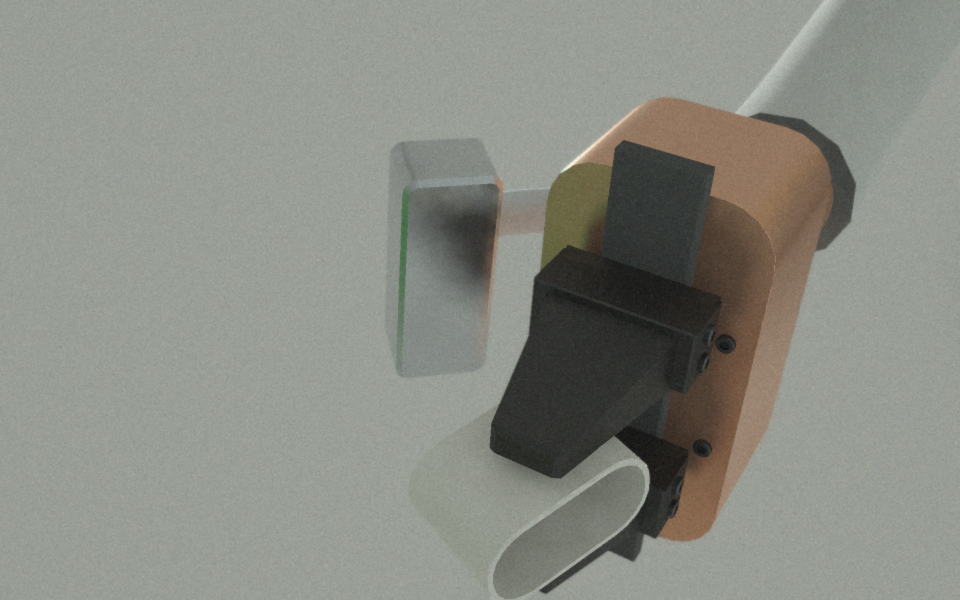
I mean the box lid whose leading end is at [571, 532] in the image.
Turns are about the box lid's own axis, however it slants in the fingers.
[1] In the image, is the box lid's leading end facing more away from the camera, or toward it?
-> toward
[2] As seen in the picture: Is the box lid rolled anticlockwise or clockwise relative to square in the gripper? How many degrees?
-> anticlockwise, 14.4 degrees
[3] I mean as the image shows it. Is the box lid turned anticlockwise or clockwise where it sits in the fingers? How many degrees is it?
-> anticlockwise, 14.4 degrees
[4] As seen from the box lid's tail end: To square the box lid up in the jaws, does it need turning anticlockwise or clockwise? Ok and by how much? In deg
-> anticlockwise, 14.4 degrees
